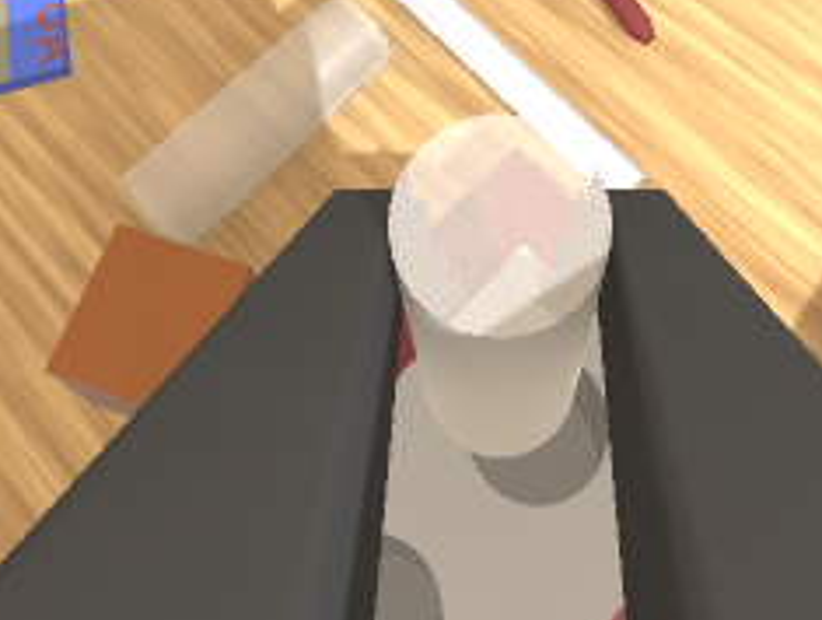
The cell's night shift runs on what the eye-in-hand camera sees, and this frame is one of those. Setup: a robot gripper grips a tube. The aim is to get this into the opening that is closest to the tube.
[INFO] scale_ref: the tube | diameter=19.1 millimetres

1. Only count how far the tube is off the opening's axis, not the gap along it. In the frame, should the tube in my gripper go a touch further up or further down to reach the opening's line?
down
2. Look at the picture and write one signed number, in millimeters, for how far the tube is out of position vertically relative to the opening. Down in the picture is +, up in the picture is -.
-2 mm
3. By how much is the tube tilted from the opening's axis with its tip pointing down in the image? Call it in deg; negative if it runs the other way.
0
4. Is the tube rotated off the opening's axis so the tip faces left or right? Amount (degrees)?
0°
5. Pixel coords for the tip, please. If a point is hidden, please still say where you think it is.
[500, 373]
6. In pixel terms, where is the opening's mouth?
[537, 423]
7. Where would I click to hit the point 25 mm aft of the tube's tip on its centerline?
[500, 320]
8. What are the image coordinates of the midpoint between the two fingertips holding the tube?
[500, 245]
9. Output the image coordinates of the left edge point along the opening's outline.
[465, 423]
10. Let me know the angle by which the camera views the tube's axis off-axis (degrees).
12
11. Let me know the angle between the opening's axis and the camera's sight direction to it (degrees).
10
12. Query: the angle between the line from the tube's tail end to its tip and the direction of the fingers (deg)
57
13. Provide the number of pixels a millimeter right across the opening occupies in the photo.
7.3
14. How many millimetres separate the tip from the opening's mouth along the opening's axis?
Can't tell exactly when looking along the axis: probably 9 to 28 mm. A look from the side would help.
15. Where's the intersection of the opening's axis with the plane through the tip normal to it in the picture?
[540, 393]
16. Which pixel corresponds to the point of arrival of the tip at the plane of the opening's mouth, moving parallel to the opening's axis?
[500, 405]
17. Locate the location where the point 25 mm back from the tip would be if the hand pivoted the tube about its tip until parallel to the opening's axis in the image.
[500, 318]
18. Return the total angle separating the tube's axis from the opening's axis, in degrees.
0
